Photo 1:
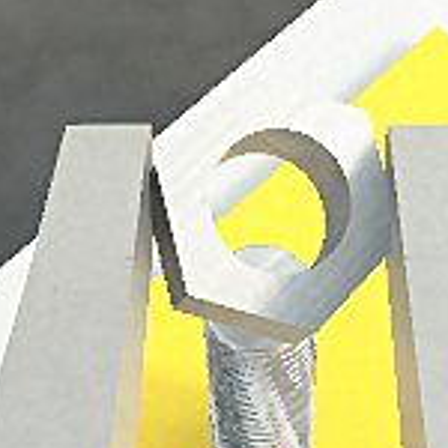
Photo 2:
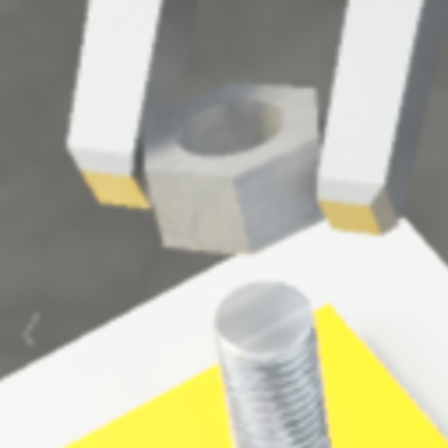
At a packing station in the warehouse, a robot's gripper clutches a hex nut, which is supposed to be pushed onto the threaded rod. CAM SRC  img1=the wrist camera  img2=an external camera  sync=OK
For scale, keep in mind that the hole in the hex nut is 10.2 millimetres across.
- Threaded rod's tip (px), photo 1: x=260, y=296
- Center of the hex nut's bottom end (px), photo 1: x=258, y=221
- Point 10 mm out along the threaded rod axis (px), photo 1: x=259, y=239
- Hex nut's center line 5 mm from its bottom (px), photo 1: x=271, y=208
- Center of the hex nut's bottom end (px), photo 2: x=250, y=208
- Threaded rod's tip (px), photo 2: x=263, y=316
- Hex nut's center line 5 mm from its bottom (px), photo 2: x=238, y=161
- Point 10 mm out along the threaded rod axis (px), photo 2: x=252, y=250
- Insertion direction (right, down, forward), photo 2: [0.02, 0.57, 0.82]
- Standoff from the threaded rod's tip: 14.9 mm
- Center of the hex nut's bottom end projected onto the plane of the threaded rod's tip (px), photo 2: x=265, y=308
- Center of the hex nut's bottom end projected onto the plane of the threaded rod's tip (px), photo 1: x=259, y=308
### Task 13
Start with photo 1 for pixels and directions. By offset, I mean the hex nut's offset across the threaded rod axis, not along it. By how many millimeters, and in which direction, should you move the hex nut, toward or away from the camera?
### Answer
1.0 mm away from the camera
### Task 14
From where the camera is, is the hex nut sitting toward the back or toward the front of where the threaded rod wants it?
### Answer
front
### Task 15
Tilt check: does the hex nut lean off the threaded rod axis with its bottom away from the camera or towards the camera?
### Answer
Away
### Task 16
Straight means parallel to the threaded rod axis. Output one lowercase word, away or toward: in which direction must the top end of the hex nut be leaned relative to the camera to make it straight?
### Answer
away
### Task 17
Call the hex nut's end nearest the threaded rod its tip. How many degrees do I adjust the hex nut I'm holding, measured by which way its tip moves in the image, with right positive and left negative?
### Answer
11°
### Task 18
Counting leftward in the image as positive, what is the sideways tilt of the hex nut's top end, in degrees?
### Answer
-11°
